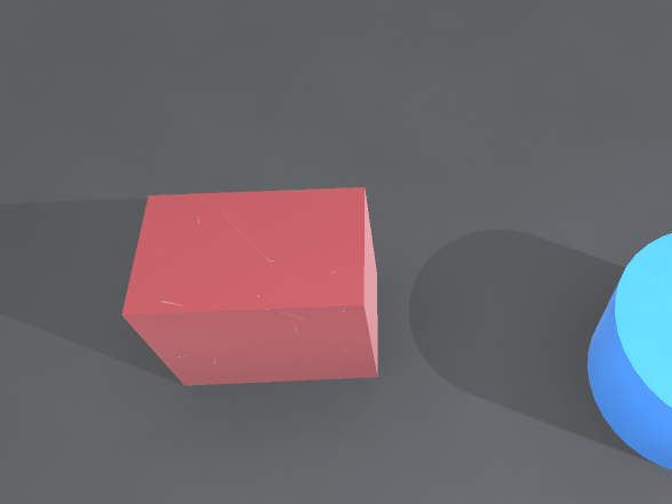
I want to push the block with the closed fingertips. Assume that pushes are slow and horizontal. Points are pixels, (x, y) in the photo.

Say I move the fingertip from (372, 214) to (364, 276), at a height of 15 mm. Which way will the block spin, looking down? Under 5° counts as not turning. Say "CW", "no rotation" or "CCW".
CW

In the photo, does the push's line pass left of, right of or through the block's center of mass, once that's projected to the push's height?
Right of it

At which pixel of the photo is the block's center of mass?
(269, 291)

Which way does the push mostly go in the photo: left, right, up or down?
down
